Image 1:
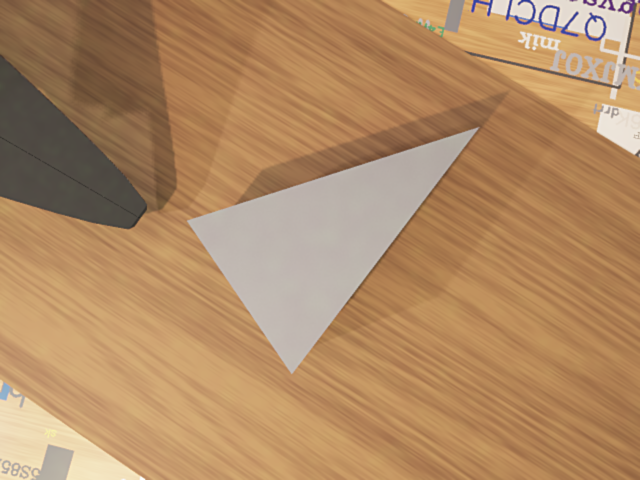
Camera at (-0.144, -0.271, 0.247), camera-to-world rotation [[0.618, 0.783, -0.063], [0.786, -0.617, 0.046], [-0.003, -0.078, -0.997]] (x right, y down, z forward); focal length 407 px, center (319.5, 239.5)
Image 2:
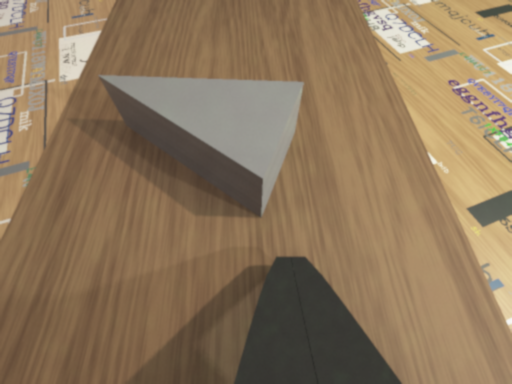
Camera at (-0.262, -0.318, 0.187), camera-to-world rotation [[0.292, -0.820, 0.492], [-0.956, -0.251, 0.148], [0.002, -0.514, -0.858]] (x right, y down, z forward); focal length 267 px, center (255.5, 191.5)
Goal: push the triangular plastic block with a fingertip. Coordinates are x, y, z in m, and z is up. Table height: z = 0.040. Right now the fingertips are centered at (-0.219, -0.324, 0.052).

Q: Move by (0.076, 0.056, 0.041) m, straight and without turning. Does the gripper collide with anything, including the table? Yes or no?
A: Yes

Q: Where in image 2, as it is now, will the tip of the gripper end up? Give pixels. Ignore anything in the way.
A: (229, 79)

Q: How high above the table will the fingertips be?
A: 0.053 m

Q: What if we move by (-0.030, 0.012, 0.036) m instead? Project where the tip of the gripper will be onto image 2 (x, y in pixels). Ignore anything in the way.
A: (247, 303)

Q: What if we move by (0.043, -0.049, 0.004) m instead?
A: (394, 211)
